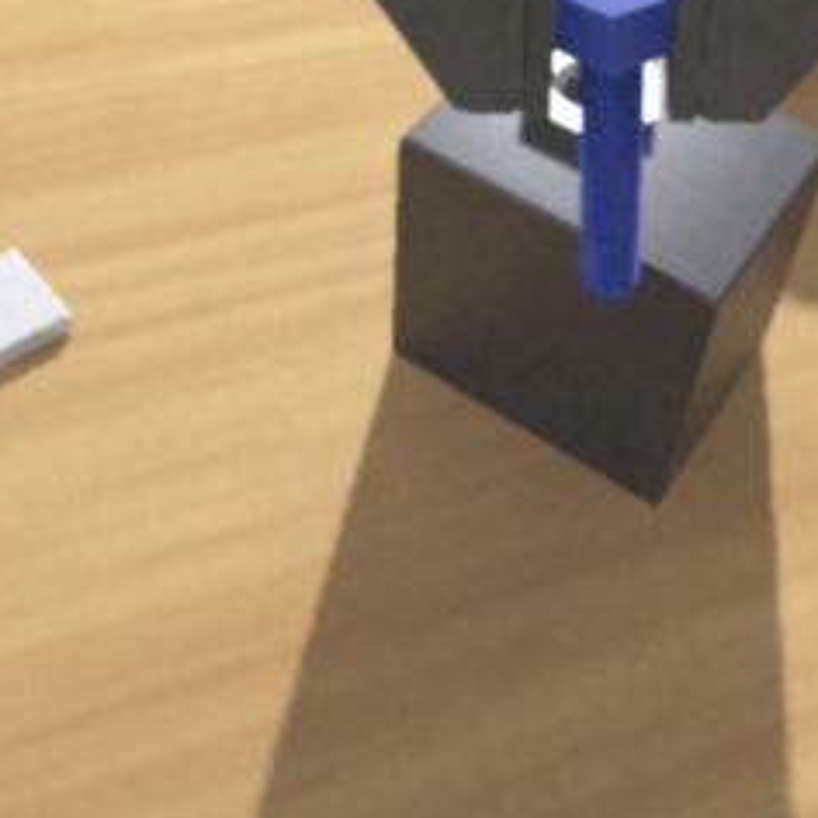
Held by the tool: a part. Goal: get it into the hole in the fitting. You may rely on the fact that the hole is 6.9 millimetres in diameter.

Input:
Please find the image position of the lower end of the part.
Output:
(609, 276)
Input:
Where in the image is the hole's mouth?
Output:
(591, 85)
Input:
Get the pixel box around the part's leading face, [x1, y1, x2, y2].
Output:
[580, 254, 637, 299]
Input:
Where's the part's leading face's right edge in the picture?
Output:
(637, 279)
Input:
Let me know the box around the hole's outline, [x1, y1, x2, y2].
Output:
[563, 66, 619, 104]
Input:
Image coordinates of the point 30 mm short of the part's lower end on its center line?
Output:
(613, 56)
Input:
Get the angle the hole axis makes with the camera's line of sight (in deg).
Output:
49 deg
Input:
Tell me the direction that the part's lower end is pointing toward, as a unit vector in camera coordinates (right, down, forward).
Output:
[0.01, 0.68, 0.73]
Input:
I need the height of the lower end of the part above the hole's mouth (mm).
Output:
1.7 mm
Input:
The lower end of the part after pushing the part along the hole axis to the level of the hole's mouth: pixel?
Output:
(607, 286)
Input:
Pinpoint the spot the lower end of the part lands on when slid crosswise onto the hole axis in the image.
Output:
(593, 74)
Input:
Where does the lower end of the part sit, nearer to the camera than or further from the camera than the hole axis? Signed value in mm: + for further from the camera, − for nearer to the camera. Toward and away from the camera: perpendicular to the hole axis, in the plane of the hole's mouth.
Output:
-30.7
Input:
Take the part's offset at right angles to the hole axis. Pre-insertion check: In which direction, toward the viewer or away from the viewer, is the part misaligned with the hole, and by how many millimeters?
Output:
Toward the viewer, 30.7 mm
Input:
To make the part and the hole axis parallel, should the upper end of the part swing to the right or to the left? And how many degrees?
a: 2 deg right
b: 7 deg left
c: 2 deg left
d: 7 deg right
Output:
d
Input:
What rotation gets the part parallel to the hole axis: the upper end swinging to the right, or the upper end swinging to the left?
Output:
Right
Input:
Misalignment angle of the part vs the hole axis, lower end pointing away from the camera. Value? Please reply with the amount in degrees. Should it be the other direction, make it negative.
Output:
3
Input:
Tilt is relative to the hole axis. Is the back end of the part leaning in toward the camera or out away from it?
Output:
toward
